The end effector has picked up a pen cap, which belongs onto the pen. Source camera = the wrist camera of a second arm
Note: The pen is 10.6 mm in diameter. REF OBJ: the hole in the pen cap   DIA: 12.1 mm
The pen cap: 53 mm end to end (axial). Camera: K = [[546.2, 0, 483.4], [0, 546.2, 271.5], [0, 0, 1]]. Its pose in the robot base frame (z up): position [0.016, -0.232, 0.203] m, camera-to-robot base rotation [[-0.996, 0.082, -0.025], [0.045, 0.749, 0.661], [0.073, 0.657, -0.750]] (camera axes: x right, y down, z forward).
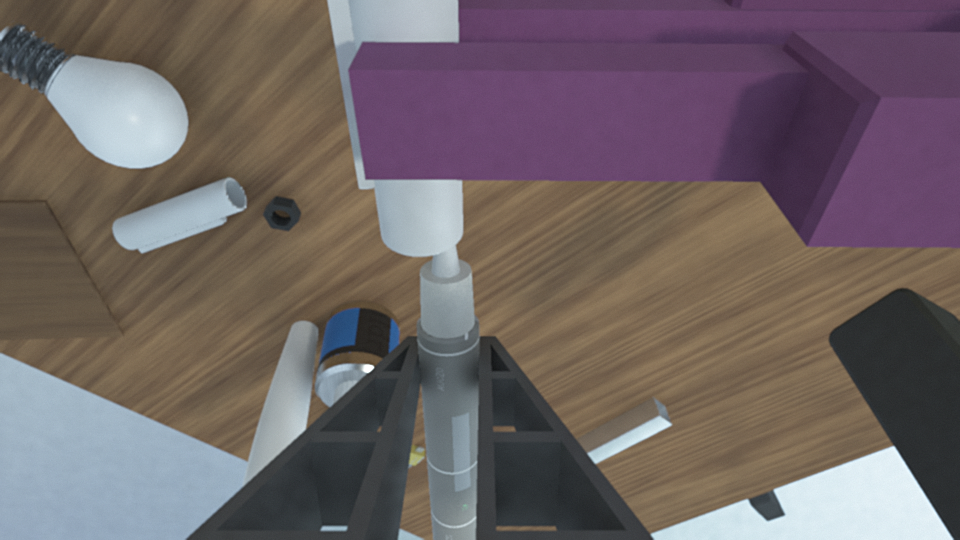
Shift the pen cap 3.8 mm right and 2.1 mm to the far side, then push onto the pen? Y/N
No. Swing the pen cap's tail end 9.9 degrees to the far side, pivoting on its leading end. Then make that move, and slide it straight on.

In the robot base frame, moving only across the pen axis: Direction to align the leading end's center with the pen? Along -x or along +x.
-x

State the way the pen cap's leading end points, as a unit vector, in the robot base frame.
[0.05, 1.00, 0.01]

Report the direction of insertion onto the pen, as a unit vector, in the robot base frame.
[0.06, 0.98, 0.18]
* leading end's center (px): (422, 232)
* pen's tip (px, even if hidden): (444, 232)
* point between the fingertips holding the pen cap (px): (377, 76)
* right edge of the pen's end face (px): (453, 232)
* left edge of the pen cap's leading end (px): (381, 234)
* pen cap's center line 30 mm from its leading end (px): (407, 56)
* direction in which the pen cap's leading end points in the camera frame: [-0.01, 0.76, 0.65]
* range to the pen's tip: 9.8 cm
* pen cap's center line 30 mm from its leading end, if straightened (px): (410, 47)
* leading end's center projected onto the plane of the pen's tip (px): (422, 238)
